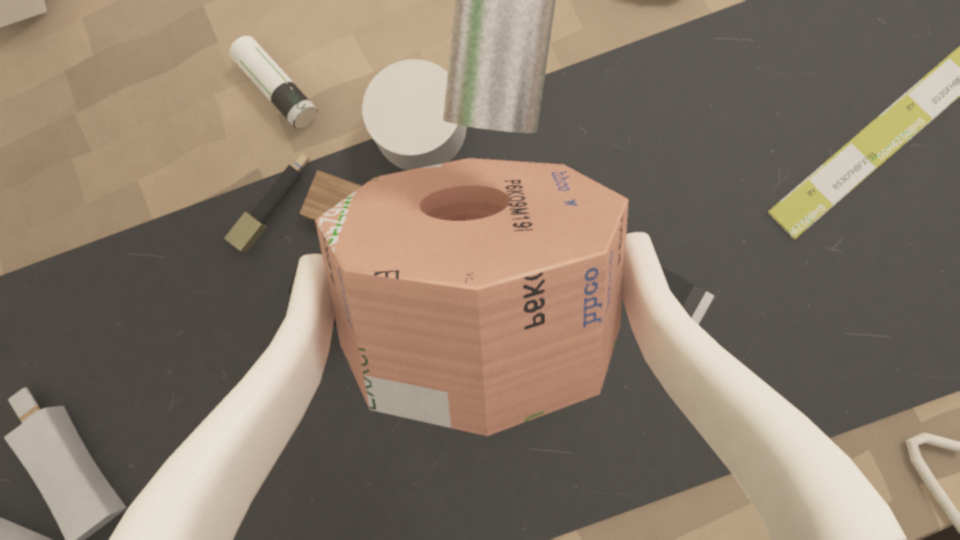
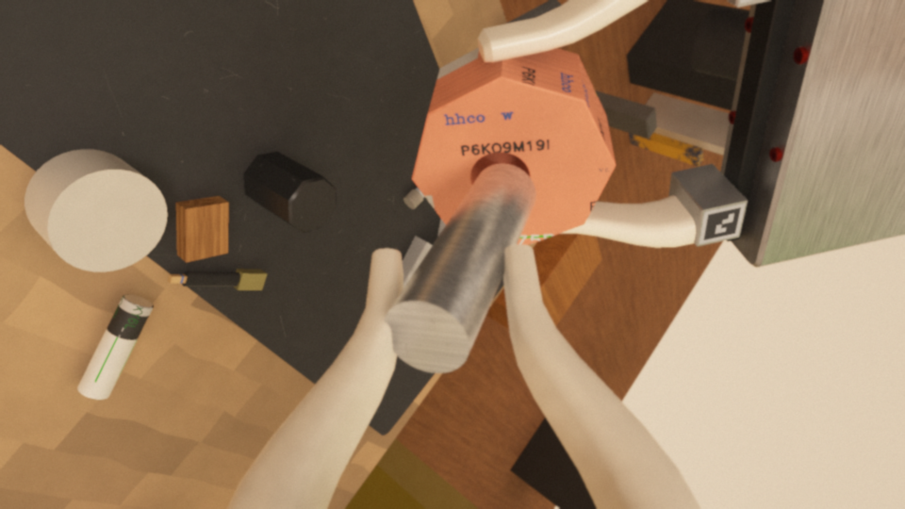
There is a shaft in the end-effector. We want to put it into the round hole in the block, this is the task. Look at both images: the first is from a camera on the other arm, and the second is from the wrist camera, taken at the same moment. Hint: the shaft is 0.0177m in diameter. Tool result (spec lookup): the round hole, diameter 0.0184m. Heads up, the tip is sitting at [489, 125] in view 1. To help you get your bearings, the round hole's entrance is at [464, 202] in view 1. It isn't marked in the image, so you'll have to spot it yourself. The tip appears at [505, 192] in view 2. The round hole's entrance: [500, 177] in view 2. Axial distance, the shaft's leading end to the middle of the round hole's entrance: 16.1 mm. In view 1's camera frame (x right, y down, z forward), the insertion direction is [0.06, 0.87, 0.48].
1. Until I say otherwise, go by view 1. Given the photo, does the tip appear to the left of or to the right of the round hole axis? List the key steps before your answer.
Tip at [489, 125], round hole at [464, 202]
Gap along the axis ≈ 16.1 mm
Pushed straight in, it lands at [493, 205]
Its miss has a component of 28.8 px right
Scale that way ≈ 4.97 px/mm
Offset = 28.8 / 4.97 = 5.8 mm
So: Right
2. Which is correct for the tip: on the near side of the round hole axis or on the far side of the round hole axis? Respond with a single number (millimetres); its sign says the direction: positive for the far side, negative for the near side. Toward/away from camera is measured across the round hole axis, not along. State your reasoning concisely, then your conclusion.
View 1: tip at [489, 125], round hole at [464, 202]
View 2: tip at [505, 192], round hole at [500, 177]
Let g be the gap along the axis, d the offset away from view 1's camera, and s the offset to the right in view 1
s ≈ 5.8 mm
In view 1 it looks 13.8 mm out along the axis: 0.92 g + 0.38 d - 0.01 s = 13.8
In view 2 it looks 1.7 mm across the axis (right is positive): -0.99 d - 0.14 s = 1.7
Solving: g = 16.1 mm, d = -2.5 mm
So: -2.5
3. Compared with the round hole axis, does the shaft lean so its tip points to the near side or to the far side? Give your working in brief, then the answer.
If it were straight, the shaft would be seen about 74° from end-on
It's seen about 86° from end-on
Its back end leans 86 - 74 = 12° to the far side, so its tip points to the near side
So: Near side
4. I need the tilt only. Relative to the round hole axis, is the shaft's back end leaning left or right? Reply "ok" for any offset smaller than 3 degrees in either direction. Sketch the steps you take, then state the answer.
Tip at [489, 125]
20 mm back along its center line: [504, 10]
If it were straight, that would be at [484, 10]
The difference has a component of 20.6 px right
At about 5.75 px/mm, that's 20.6 / 5.75 = 3.6 mm
Its back end leans asin(3.6 / 20) = 10° that way, so its tip points left
So: Right
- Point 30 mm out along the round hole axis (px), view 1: [453, 47]
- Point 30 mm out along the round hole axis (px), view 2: [495, 241]
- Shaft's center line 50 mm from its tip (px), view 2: [449, 295]
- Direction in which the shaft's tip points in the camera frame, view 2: [0.31, -0.52, 0.80]
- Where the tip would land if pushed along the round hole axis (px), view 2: [506, 161]
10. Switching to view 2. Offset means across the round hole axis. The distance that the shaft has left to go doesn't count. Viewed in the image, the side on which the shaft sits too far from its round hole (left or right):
Right
